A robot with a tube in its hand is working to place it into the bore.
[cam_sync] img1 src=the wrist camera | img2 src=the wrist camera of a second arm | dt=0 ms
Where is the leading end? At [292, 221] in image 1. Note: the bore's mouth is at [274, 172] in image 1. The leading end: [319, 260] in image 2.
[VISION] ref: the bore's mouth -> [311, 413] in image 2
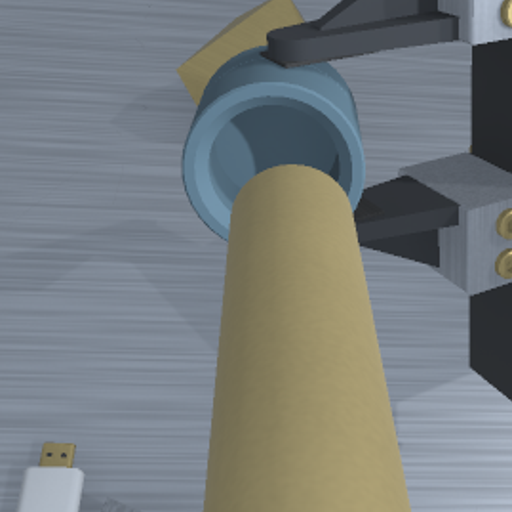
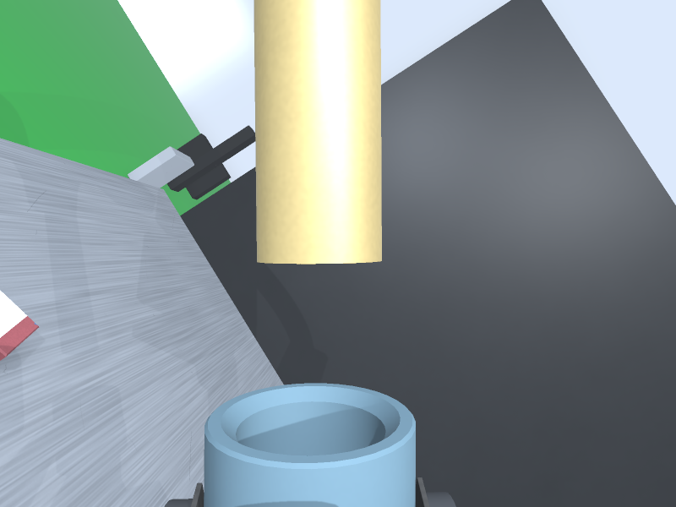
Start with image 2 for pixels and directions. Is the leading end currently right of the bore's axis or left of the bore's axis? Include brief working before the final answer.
Leading end at [319, 260], bore at [311, 413]
Gap along the axis ≈ 20.8 mm
Pushed straight in, it lands at [318, 422]
Its miss has a component of 7.3 px right
Scale that way ≈ 7.55 px/mm
Offset = 7.3 / 7.55 = 1.0 mm
Answer: right
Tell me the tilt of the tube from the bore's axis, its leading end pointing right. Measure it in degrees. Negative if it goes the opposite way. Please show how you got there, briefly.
Leading end at [319, 260]
30 mm back along its center line: [317, 26]
If it were straight, that would be at [321, 31]
The difference has a component of 3.3 px left
At about 7.75 px/mm, that's 3.3 / 7.75 = 0.4 mm
Its tail end leans asin(0.4 / 30) = 1° that way, so its leading end points right
Answer: 1
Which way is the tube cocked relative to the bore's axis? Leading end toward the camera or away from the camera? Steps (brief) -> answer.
Leading end at [319, 260]
30 mm back along its center line: [317, 26]
If it were straight, that would be at [321, 31]
The difference has a component of 4.8 px toward the camera
At about 4.42 px/mm, that's 4.8 / 4.42 = 1.1 mm
Its tail end leans asin(1.1 / 30) = 2° that way, so its leading end points away from the camera
Answer: away
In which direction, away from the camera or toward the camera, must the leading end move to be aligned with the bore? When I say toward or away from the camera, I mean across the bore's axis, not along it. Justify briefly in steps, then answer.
Image 2: leading end at [319, 260], bore at [311, 413]
Image 1: leading end at [292, 221], bore at [274, 172]
Let g be the gap along the axis, d the offset away from image 2's camera, and s the offset to the right in image 2
s ≈ 1.0 mm
In image 2 it looks 18.4 mm out along the axis: 0.94 g + 0.35 d = 18.4
In image 1 it looks 2.9 mm across the axis (right is positive): -0.99 d - 0.16 s = 2.9
Solving: g = 20.7 mm, d = -3.1 mm
Answer: away
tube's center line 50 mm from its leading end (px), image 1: [305, 477]
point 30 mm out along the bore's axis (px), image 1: [265, 261]
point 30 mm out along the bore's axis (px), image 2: [312, 193]
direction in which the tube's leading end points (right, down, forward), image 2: [0.01, 1.00, 0.02]
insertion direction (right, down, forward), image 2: [0.00, 1.00, -0.01]
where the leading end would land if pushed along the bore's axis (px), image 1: [294, 165]
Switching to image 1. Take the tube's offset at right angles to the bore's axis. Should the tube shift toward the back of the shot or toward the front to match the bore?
Toward the back
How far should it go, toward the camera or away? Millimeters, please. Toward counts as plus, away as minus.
-1.4 mm
